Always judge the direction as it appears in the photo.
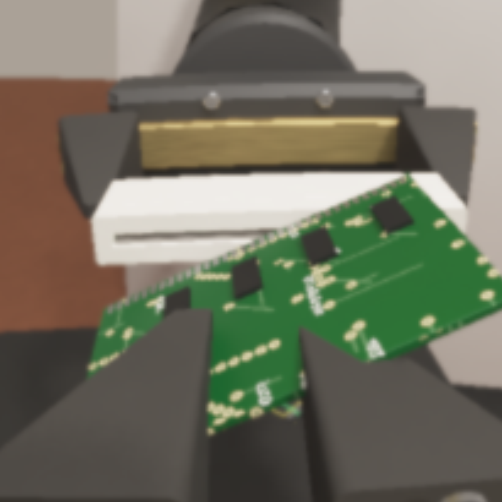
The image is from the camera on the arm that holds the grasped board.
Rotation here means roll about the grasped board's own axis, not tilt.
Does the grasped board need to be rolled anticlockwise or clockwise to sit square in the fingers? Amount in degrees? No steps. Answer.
23° clockwise
